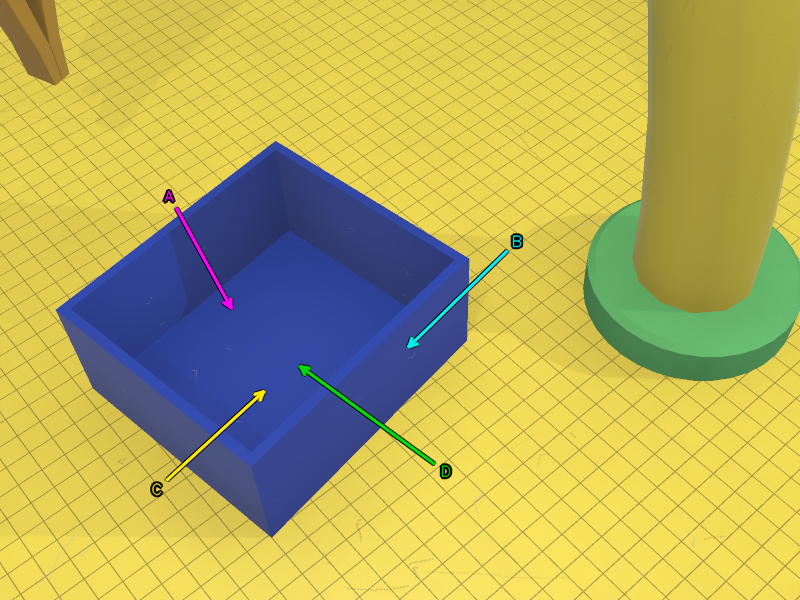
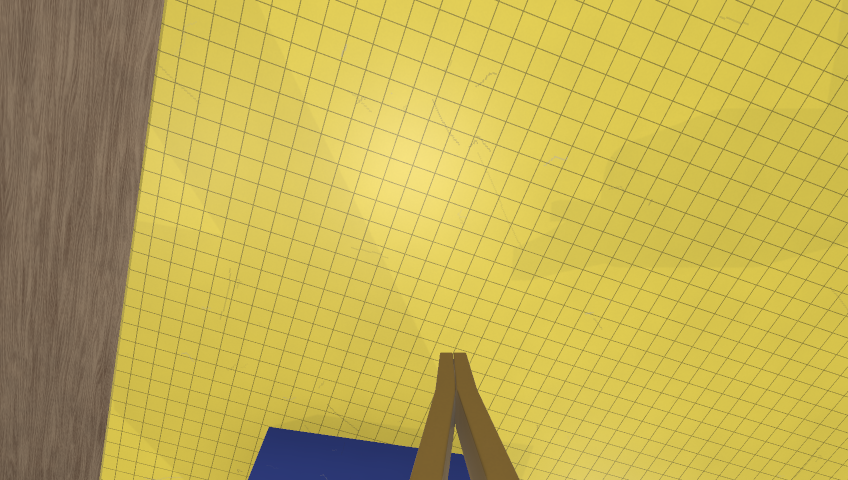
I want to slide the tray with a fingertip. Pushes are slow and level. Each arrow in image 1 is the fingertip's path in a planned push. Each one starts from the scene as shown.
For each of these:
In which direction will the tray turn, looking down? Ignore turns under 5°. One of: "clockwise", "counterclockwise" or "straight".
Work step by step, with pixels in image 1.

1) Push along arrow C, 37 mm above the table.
Center of mass: (275, 335)
Path: (167, 479) to (263, 391)
Looking along the push, its line passes 25 mm right of the center of mass.
Pushing on the right turns it counterclockwise.
Answer: counterclockwise

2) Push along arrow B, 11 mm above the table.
Center of mass: (275, 335)
Path: (506, 251) to (408, 346)
Looking along the push, its line passes 41 mm left of the center of mass.
Pushing on the left turns it clockwise.
Answer: clockwise
